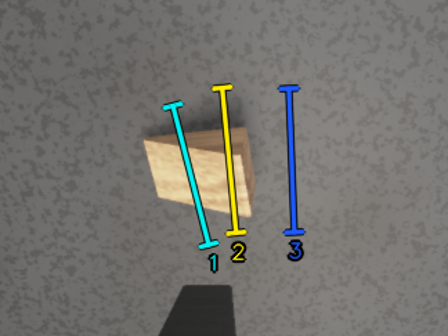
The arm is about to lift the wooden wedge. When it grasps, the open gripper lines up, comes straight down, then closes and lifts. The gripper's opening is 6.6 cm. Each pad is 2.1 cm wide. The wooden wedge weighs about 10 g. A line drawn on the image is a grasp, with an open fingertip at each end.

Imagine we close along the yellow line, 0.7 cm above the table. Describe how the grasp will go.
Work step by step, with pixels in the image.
Open fingertips: (222, 87) and (236, 232)
Way in: clear.
The fingers overlap it by 1.9 cm from their tips.
Width at the pads: 2.7 cm
Once gripped, the pads press on it head-on.
Weight: about 10 g
Center of mass: (211, 170), 0.9 cm horizontally from the middle of where it's gripped
The pads can hold that.
Answer: It's held firmly, and lifts cleanly.
